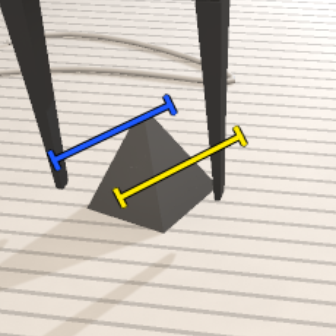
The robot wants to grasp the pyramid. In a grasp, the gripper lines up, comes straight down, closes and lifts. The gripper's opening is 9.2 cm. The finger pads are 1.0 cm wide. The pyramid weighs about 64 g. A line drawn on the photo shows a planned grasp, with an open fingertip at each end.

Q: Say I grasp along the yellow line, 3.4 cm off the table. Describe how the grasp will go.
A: The fingers miss it, and close on air.
